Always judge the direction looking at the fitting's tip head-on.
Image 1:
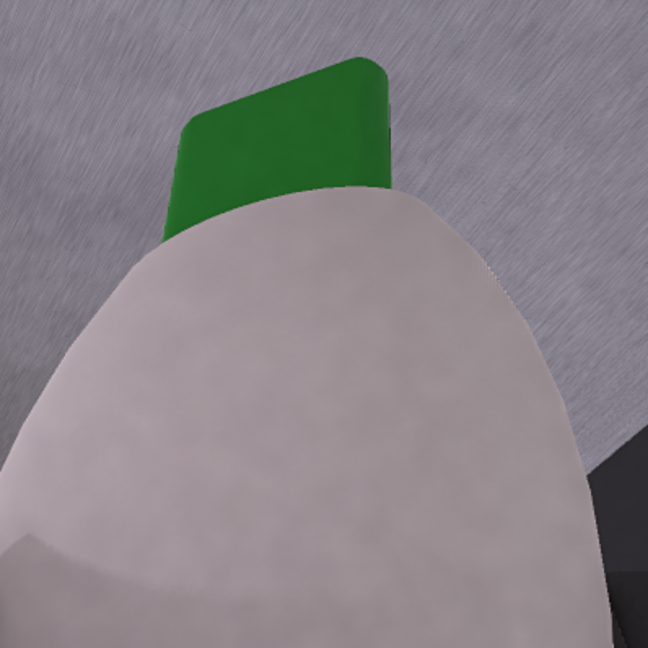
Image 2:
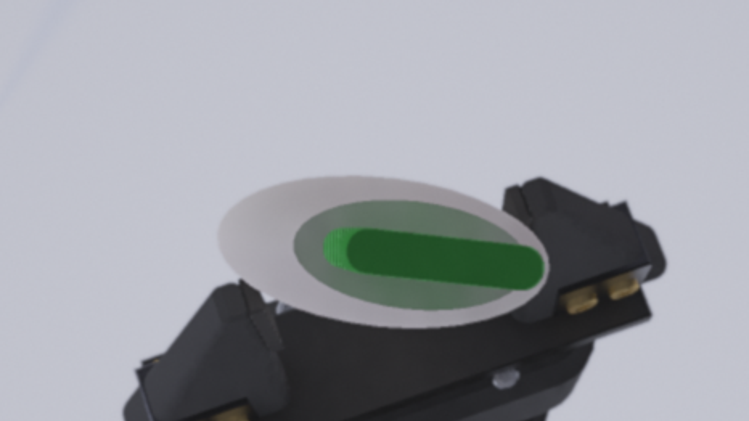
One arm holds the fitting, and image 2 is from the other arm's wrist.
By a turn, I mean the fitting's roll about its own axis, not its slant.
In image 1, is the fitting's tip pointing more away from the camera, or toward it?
Away
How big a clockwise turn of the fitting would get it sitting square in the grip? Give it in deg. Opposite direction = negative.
-25
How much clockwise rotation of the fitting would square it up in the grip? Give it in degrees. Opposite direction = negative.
-25
